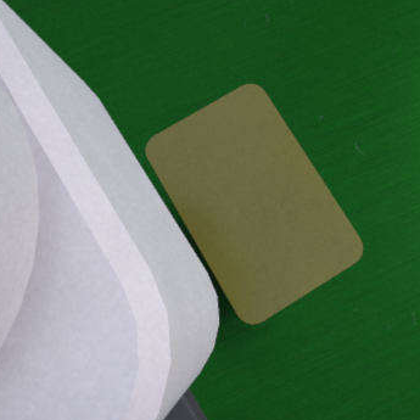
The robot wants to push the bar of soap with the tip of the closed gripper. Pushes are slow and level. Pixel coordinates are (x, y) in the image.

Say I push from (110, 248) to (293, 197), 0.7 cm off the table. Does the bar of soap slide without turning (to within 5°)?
Yes
